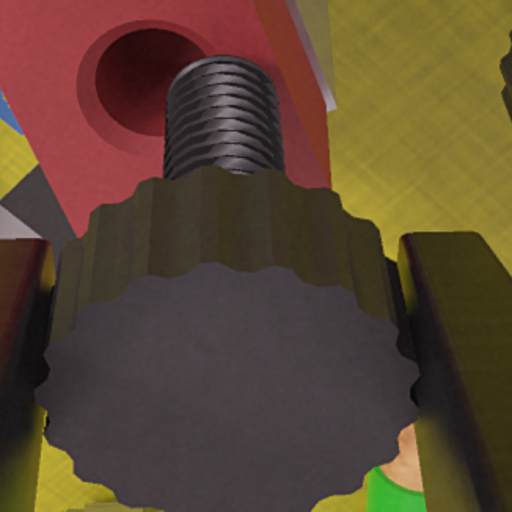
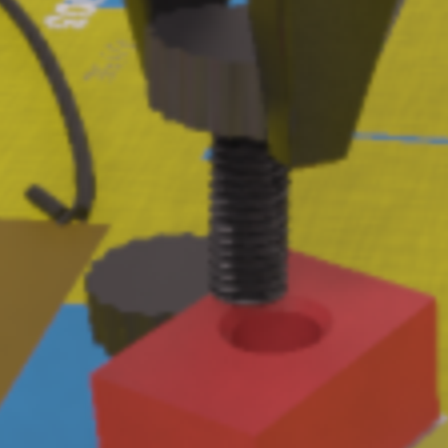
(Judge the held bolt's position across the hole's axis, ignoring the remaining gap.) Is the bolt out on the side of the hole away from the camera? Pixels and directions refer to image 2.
Yes
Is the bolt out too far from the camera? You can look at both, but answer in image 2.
Yes
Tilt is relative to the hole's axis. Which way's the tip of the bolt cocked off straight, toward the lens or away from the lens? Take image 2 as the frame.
Toward
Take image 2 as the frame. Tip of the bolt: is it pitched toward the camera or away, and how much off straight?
Toward, 7°
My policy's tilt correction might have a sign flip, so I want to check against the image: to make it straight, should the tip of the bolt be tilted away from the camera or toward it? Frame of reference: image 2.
The tip should be tilted away from the camera.
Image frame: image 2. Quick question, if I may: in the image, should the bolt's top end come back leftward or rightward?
It should come back 5° leftward.
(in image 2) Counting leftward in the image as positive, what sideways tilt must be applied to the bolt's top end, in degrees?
5°
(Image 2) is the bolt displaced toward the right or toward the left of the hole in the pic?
toward the left
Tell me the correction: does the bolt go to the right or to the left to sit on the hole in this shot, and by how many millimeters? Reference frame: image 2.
To the right, 3.8 millimeters
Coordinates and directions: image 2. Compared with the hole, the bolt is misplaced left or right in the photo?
Left
